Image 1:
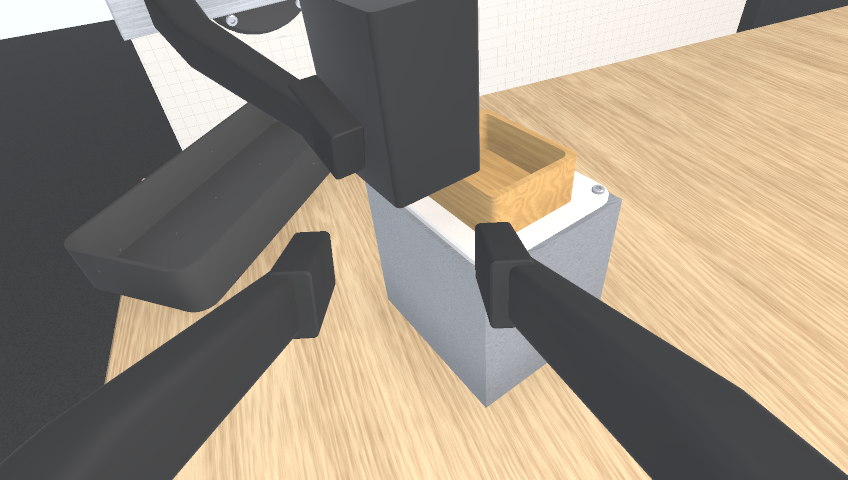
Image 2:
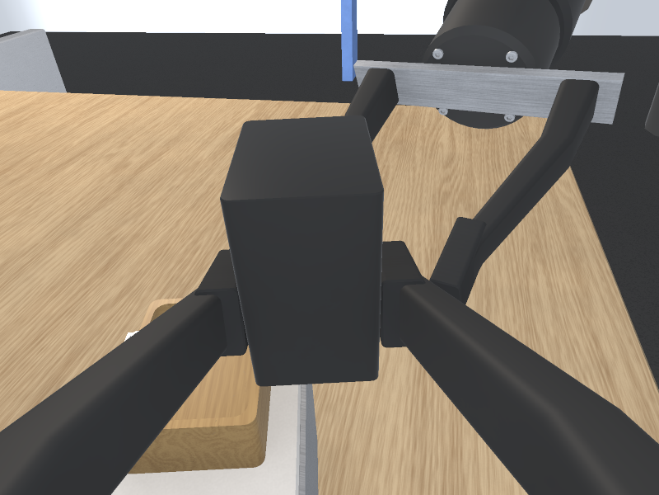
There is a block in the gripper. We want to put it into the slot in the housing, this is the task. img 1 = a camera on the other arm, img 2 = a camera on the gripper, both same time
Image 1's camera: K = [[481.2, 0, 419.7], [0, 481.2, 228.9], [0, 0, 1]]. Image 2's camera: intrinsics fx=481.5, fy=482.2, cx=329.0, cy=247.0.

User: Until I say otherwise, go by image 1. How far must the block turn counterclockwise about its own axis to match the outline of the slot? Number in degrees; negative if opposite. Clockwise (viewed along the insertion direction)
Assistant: 0

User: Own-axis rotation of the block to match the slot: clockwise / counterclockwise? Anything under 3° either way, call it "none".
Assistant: none

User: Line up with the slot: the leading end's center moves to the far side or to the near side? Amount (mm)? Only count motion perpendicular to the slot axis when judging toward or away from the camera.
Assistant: 22.7 mm to the far side

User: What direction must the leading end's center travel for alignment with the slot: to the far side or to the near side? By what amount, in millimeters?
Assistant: 22.7 mm to the far side

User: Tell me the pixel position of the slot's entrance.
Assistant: [489, 147]

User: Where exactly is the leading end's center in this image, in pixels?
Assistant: [404, 162]

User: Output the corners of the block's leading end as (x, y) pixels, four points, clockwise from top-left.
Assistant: [333, 154], [408, 124], [482, 170], [398, 210]

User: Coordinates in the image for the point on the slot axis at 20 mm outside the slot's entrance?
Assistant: [489, 100]

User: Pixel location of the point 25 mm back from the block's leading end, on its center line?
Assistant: [395, 95]

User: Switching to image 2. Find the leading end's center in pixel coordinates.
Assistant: [316, 325]

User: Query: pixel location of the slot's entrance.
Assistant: [196, 353]

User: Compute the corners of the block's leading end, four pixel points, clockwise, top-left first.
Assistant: [267, 281], [364, 276], [379, 381], [254, 387]

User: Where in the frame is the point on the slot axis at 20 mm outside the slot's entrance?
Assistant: [182, 306]

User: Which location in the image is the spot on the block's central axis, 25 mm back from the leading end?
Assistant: [311, 260]

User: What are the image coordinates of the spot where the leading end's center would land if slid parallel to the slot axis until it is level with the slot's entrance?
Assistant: [318, 347]

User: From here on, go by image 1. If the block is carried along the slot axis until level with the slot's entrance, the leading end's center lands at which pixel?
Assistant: [407, 184]
